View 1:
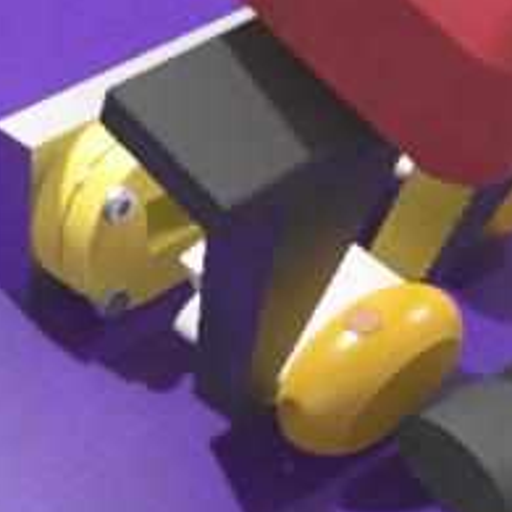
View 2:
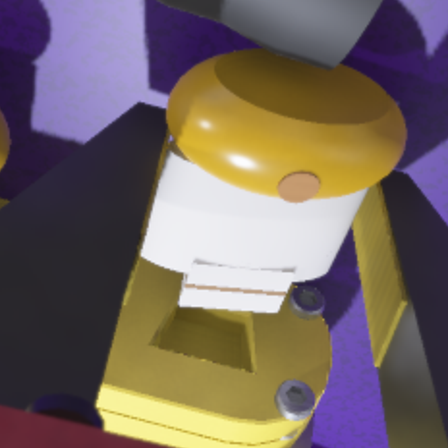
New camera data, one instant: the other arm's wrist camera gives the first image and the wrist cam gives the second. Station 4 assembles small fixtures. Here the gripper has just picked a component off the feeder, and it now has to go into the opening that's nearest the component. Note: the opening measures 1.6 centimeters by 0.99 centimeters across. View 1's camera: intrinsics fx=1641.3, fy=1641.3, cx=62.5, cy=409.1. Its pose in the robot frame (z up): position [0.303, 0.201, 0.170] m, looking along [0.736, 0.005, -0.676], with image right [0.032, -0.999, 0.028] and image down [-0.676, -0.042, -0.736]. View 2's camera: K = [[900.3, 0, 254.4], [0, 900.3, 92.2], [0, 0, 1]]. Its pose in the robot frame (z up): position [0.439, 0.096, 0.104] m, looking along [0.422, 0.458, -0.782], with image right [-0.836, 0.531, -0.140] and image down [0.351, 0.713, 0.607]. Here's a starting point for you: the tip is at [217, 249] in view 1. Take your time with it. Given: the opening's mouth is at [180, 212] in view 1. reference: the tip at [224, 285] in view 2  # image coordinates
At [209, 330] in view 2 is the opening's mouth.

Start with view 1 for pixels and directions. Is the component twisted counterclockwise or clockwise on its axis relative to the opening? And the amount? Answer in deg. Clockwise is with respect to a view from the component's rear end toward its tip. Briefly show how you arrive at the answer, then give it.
Across its tip, its midline runs from [183, 274] to [250, 224]
Matched to the opening, that would run from [184, 266] to [249, 232]
So it's rolled about 16° counterclockwise
Answer: counterclockwise, 16°

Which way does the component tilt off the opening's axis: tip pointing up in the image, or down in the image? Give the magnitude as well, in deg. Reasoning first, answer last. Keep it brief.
Tip at [217, 249]
30 mm back along its center line: [355, 356]
If it were straight, that would be at [363, 342]
The difference has a component of 16.5 px down in the image
At about 6.79 px/mm, that's 16.5 / 6.79 = 2.4 mm
Its rear end leans asin(2.4 / 30) = 5° that way, so its tip points up in the image
Answer: up, 5°

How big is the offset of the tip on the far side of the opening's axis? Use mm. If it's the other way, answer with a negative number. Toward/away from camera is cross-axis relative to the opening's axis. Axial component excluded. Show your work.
View 1: tip at [217, 249], opening at [180, 212]
View 2: tip at [224, 285], opening at [209, 330]
Let g be the gap along the axis, d the offset away from view 1's camera, and s the offset downward in view 1
s ≈ 1.8 mm
In view 1 it looks 8.1 mm out along the axis: 0.84 g + 0.54 d = 8.1
In view 2 it looks 0.0 mm across the axis (right is positive): -0.78 d + 0.62 s = 0.0
Solving: g = 8.7 mm, d = 1.4 mm
Answer: +1.4
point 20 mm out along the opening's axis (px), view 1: [272, 270]
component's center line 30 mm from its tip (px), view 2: [282, 140]
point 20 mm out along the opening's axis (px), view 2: [236, 249]
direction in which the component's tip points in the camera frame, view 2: [-0.28, 0.78, 0.56]
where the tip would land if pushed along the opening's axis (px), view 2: [212, 319]
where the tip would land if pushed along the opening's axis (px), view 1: [178, 224]

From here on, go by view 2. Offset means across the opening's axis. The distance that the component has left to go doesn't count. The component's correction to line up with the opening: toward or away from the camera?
Toward

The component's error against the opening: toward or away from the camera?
Away
